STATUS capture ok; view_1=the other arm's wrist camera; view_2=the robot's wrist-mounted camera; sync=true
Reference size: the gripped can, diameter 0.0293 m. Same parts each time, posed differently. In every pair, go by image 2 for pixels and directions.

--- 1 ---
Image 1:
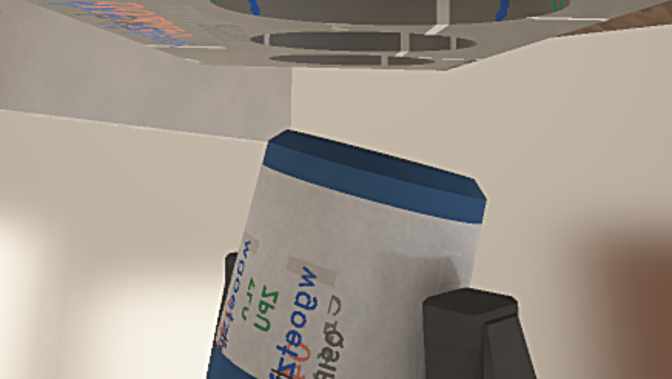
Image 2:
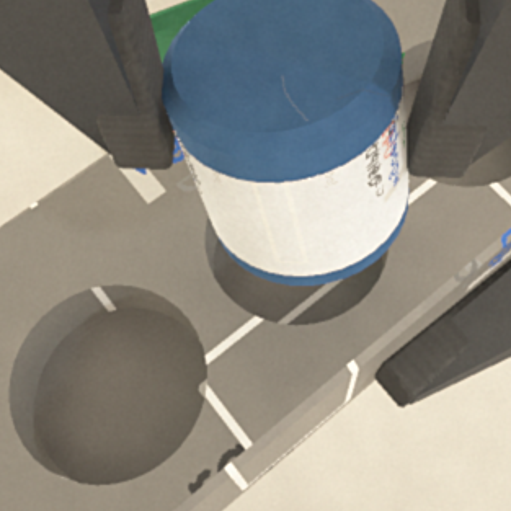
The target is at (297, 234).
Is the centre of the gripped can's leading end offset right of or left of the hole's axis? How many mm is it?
right, 2.2 mm

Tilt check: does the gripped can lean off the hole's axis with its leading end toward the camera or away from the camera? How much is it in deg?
toward, 10.8 degrees

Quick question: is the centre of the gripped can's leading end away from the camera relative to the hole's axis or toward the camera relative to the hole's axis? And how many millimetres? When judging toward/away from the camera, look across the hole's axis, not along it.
toward, 1.1 mm
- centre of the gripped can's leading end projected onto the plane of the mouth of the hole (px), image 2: (310, 241)

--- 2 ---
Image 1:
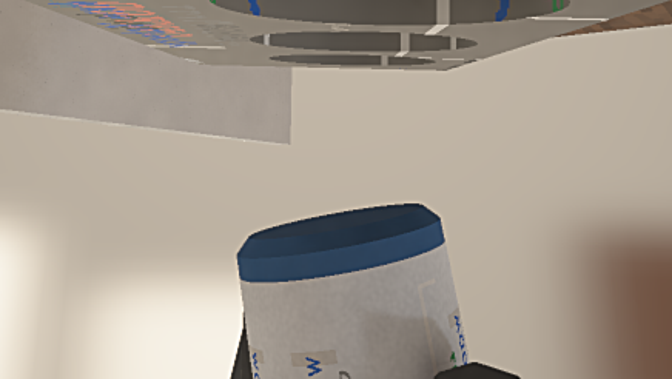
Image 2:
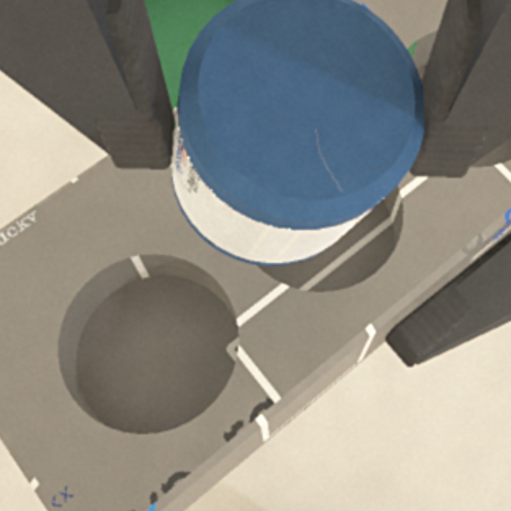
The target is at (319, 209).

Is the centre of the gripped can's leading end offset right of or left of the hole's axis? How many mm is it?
left, 8.9 mm

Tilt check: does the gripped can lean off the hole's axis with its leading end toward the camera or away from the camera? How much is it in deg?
away, 6.7 degrees

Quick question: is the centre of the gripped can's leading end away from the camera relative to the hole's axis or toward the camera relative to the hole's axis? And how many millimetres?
toward, 4.0 mm
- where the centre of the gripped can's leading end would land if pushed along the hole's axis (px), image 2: (269, 227)

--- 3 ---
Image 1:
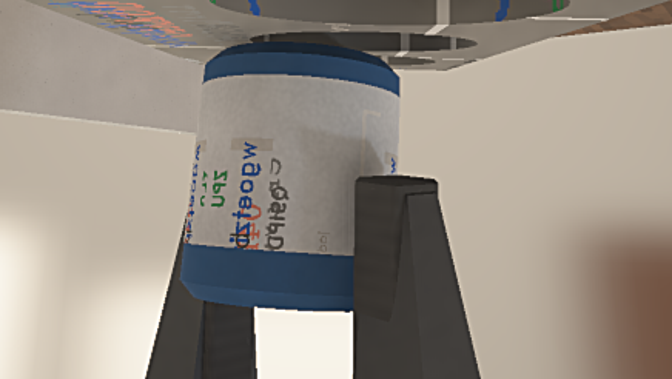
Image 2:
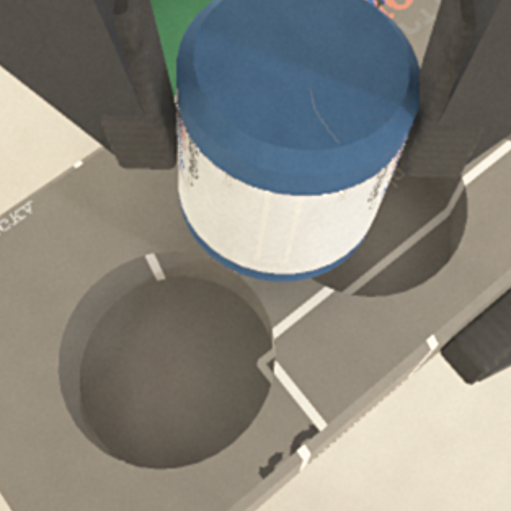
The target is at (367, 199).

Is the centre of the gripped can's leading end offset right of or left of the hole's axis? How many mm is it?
left, 13.8 mm

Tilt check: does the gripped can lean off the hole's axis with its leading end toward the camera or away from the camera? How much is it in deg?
toward, 8.1 degrees

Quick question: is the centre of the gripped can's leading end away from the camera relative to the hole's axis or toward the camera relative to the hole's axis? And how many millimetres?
toward, 2.6 mm
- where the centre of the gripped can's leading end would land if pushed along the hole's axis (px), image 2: (276, 203)

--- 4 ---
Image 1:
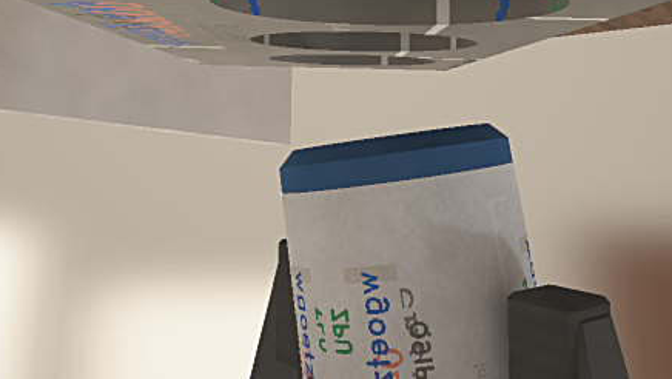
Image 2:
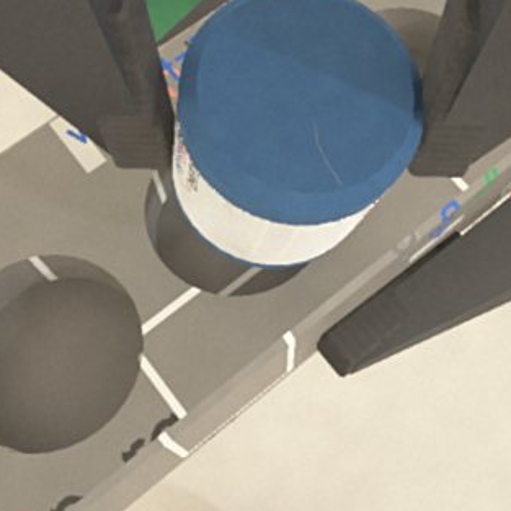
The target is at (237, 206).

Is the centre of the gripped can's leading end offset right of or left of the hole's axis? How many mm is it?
right, 5.4 mm

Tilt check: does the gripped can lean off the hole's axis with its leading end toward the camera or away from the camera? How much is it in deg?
away, 5.6 degrees

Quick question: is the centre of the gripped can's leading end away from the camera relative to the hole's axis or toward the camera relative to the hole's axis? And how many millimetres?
toward, 0.6 mm
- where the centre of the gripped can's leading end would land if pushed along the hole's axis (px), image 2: (269, 206)
